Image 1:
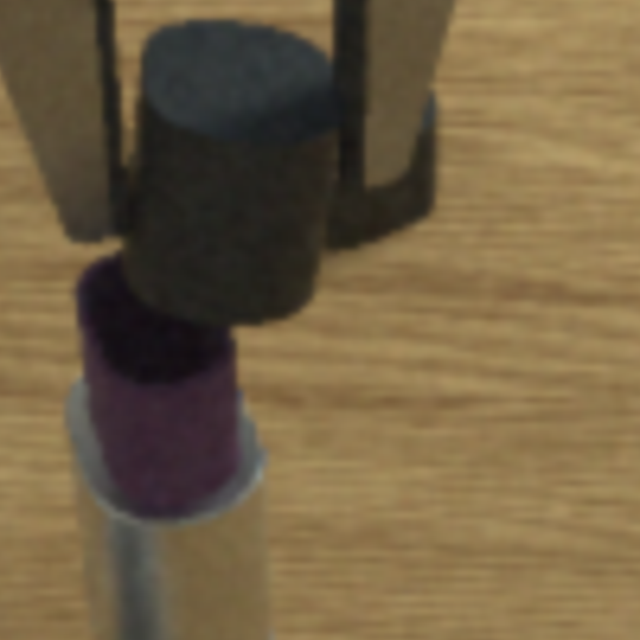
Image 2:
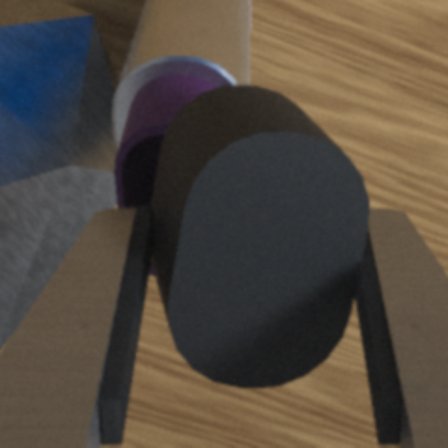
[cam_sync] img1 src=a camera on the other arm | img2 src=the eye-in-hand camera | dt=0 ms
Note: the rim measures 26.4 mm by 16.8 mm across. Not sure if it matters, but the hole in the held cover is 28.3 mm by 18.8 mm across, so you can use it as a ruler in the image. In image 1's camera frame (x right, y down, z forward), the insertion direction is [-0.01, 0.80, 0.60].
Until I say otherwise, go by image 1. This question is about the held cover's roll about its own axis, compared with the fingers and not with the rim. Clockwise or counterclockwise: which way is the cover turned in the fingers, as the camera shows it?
clockwise

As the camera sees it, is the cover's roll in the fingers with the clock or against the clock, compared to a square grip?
with the clock

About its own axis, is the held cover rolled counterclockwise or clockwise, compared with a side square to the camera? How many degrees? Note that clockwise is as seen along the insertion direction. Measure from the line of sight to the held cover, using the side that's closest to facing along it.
Counterclockwise, 8°

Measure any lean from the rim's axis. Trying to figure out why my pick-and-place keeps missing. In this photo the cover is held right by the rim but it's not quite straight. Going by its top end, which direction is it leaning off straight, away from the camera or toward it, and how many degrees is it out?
Away from the camera, 11°

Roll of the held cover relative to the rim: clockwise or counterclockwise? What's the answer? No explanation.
Clockwise

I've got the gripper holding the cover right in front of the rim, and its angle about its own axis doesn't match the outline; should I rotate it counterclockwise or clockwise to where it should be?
Rotate it 13° counterclockwise.

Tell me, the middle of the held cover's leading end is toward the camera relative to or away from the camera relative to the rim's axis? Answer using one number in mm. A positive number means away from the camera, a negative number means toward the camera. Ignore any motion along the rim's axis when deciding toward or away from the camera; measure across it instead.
5.6

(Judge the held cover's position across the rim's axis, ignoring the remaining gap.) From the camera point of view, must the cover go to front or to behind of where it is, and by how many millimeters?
To front, 5.6 mm

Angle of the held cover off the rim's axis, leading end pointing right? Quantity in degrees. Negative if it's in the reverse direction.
-10

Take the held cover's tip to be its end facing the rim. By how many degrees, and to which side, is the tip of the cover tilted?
10° to the left
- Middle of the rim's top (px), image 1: [153, 316]
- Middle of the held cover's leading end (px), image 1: [217, 254]
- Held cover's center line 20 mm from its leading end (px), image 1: [237, 110]
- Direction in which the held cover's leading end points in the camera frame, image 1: [-0.15, 0.90, 0.41]
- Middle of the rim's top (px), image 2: [172, 203]
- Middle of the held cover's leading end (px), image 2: [232, 194]
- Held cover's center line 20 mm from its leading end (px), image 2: [262, 248]
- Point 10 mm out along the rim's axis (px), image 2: [167, 239]
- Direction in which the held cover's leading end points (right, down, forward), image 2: [-0.20, -0.15, 0.97]
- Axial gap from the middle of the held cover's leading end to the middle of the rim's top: 4.3 mm
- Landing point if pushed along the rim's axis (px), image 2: [233, 180]
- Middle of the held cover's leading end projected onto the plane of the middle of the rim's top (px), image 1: [218, 279]

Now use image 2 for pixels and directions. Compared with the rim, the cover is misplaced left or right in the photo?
Right

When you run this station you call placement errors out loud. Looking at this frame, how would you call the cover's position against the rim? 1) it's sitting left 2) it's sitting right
2
